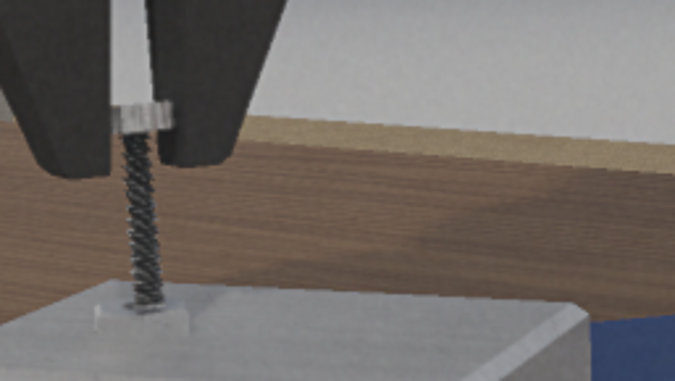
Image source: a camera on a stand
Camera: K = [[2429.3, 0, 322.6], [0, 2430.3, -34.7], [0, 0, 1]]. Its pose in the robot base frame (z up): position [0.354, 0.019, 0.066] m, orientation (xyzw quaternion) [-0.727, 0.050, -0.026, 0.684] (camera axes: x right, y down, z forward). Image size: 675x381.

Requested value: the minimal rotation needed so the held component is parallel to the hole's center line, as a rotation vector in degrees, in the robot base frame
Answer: [6, 3, 0]
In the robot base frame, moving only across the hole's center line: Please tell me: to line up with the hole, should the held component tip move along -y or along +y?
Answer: +y
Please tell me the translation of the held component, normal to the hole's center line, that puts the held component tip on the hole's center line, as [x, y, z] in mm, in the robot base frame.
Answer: [-0.7, 2.3, 0.0]
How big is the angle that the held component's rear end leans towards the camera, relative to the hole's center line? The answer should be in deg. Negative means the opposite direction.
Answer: -6
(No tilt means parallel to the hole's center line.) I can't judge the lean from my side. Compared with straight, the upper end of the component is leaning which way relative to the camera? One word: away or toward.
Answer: away
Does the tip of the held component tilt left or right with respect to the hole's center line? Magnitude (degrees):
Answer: right, 3 degrees
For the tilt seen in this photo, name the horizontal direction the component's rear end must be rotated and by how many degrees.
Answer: Right, 3°
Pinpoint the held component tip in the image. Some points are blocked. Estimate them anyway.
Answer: (149, 306)
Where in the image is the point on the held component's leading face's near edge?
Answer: (149, 308)
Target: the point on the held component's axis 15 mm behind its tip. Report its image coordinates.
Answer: (135, 138)
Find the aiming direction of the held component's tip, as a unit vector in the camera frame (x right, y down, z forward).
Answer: [0.09, 1.00, -0.04]
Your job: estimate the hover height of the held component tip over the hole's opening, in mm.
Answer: 0.3 mm
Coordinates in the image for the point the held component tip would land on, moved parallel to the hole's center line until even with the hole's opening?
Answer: (150, 310)
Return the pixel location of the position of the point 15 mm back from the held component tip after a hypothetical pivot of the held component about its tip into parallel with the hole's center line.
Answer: (143, 138)
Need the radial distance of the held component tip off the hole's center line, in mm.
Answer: 2.4 mm
